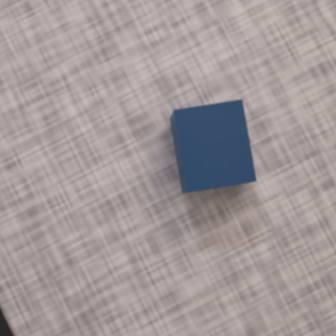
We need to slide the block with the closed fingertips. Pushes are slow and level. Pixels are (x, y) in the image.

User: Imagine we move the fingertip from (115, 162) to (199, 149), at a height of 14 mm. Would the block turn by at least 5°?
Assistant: No.
